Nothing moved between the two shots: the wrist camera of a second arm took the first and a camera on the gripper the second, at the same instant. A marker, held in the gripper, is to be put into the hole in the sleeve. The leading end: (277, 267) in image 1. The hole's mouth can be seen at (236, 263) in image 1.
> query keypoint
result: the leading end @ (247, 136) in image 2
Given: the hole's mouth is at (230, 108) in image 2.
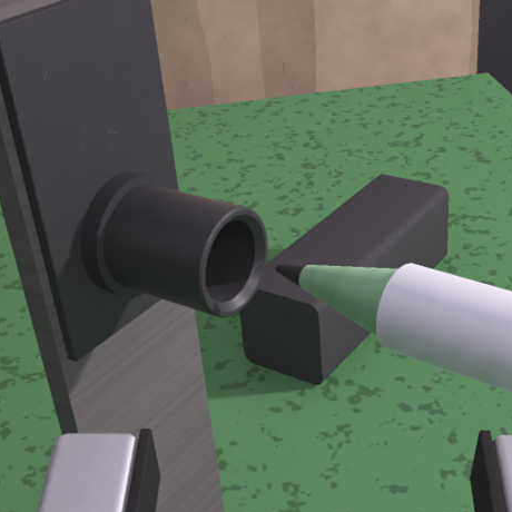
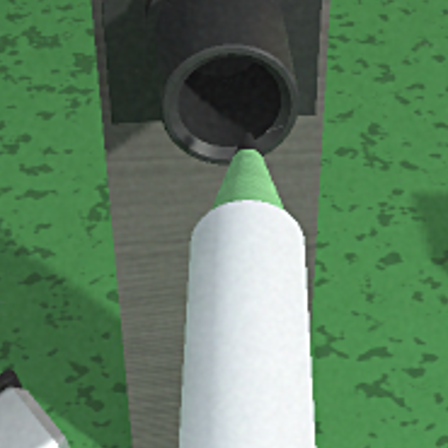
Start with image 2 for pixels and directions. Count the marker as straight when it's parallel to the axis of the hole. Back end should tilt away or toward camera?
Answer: away
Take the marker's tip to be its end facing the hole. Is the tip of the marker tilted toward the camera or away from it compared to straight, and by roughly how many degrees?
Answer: Away from the camera, 2°
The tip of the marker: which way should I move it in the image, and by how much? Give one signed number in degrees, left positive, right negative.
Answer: 4°
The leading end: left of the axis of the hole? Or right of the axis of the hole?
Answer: Right
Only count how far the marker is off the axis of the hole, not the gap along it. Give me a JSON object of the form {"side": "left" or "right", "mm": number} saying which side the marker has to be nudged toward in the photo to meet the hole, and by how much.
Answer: {"side": "left", "mm": 2.1}
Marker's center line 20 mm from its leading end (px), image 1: (362, 294)
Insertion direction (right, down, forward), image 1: [-0.84, -0.25, 0.49]
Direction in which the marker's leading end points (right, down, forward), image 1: [-0.79, -0.26, 0.56]
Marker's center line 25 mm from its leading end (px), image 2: (247, 232)
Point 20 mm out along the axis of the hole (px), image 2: (239, 180)
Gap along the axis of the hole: 8.6 mm
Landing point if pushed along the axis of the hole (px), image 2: (243, 107)
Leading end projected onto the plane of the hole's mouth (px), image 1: (242, 258)
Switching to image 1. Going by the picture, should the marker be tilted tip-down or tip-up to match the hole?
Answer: tip-down
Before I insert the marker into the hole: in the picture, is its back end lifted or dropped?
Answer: Dropped
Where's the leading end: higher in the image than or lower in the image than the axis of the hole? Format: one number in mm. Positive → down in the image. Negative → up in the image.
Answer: -1.3
